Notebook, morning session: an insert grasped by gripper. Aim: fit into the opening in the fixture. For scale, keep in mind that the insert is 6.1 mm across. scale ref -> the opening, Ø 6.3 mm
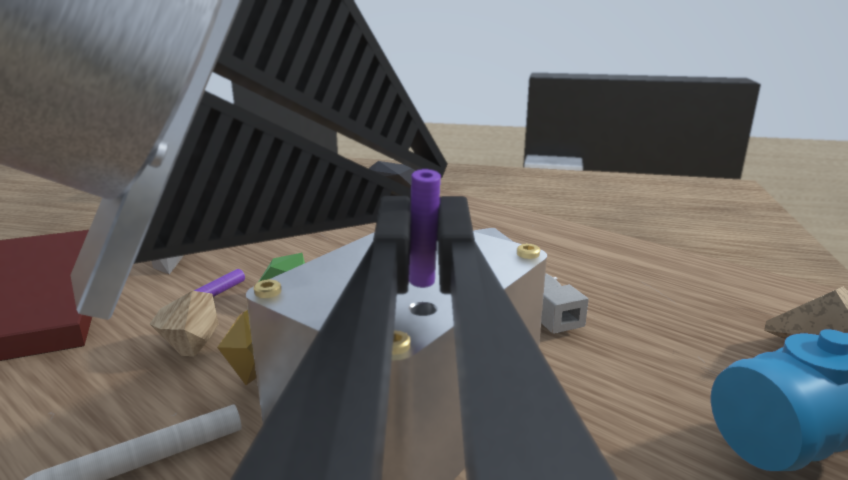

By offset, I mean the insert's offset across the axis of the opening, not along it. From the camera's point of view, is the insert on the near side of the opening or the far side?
The near side.

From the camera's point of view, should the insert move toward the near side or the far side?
Toward the far side.

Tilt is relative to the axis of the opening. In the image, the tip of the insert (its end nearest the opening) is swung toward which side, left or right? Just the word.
left

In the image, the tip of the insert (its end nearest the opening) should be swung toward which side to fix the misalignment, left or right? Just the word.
right

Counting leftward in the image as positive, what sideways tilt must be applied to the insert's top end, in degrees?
2°

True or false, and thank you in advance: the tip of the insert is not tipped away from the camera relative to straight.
False

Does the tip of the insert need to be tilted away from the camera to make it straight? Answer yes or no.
no
